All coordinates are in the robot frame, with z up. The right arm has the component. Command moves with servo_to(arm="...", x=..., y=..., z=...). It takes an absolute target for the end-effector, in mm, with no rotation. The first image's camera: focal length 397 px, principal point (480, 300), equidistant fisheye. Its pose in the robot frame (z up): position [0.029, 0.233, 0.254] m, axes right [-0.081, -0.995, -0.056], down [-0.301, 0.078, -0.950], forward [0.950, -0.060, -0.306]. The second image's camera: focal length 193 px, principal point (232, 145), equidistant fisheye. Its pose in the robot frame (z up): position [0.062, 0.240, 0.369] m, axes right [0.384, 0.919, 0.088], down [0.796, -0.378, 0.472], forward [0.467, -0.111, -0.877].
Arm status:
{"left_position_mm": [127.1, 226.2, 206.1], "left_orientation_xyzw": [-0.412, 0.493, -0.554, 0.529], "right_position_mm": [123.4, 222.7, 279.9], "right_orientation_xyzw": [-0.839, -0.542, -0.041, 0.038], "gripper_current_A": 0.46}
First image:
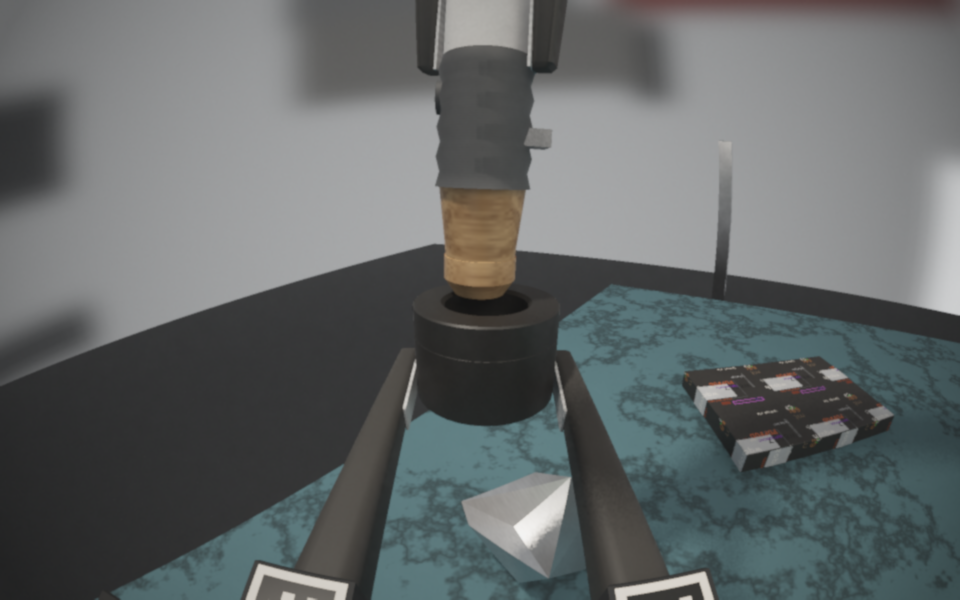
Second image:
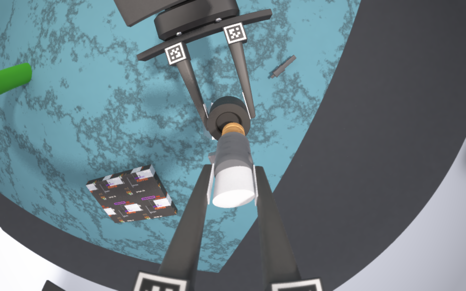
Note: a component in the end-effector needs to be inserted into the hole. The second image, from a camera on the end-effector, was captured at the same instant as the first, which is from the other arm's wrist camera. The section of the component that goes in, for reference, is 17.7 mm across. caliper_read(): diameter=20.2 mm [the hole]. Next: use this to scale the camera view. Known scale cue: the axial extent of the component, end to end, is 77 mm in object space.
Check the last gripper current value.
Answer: 0.46 A
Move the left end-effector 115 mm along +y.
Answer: servo_to(arm="left", x=127.1, y=341.2, z=206.1)
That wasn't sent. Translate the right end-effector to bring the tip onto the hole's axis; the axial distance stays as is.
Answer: servo_to(arm="right", x=117.1, y=221.4, z=279.8)
